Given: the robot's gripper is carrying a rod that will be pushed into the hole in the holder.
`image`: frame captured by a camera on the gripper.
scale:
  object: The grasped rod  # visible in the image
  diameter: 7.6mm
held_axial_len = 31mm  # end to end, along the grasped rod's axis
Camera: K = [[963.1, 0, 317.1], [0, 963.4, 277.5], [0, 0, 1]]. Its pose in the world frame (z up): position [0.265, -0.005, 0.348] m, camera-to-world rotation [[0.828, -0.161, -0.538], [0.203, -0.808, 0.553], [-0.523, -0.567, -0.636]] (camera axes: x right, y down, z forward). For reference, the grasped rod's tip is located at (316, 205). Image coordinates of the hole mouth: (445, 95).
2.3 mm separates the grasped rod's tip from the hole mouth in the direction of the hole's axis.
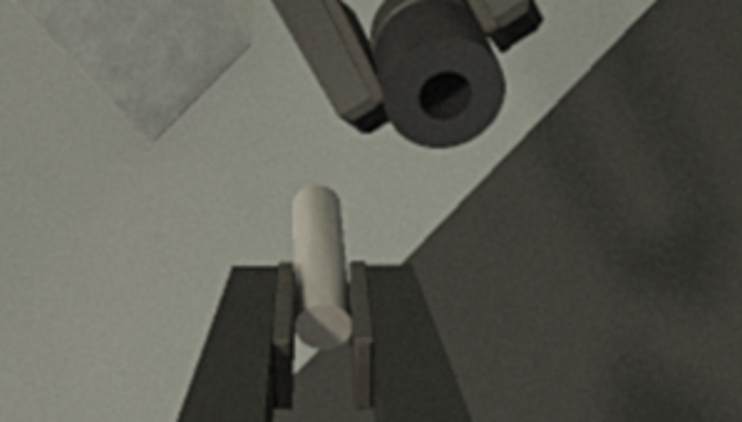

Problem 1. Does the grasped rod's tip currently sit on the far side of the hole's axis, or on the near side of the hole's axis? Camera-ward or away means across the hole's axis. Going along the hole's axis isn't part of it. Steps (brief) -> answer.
Tip at (316, 205), hole at (445, 95)
Gap along the axis ≈ 2.3 mm
Pushed straight in, it lands at (315, 197)
Its miss has a component of 72.7 px to the far side
Scale that way ≈ 5.55 px/mm
Offset = 72.7 / 5.55 = 13.1 mm
=> Far side

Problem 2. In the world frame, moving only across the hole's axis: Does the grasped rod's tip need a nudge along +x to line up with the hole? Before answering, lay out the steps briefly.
Move right ≈ 22.7 mm, along [0.89, 0.31, -0.34]
Move to the far side ≈ -13.1 mm, along [-0.28, -0.24, -0.93]
x: 22.7 × 0.89 + -13.1 × -0.28 = 23.9 mm
=> Yes

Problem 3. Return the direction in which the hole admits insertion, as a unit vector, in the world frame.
[-0.37, 0.92, -0.12]

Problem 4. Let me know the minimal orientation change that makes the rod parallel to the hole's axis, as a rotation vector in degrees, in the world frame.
[3, 1, 0]

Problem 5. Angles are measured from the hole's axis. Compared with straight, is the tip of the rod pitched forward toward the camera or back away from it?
The tip is pitched back away from the camera.

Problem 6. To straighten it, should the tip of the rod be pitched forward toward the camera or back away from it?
The tip should be pitched forward toward the camera.

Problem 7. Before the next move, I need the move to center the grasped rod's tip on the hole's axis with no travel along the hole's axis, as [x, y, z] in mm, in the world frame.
[23.8, 10.1, 4.4]

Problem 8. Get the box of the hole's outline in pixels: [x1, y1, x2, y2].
[418, 70, 472, 120]

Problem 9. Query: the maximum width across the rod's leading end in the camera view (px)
48 px

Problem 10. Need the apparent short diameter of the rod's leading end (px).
41 px

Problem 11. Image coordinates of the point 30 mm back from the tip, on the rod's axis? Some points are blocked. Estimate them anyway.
(323, 322)

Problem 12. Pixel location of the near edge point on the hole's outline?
(441, 71)

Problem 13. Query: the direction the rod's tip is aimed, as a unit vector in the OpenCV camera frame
[-0.03, -0.58, 0.81]

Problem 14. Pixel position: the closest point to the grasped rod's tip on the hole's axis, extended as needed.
(447, 103)
